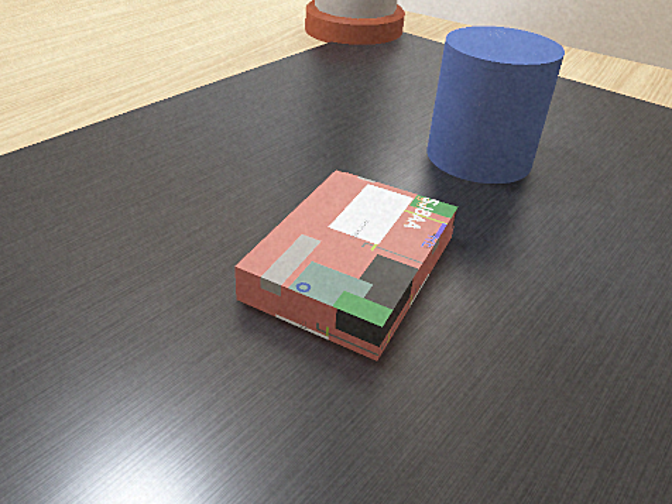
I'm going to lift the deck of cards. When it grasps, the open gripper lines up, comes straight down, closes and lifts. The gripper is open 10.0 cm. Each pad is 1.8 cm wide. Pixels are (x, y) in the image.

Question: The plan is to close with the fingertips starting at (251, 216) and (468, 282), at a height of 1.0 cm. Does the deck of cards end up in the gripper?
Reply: Yes.
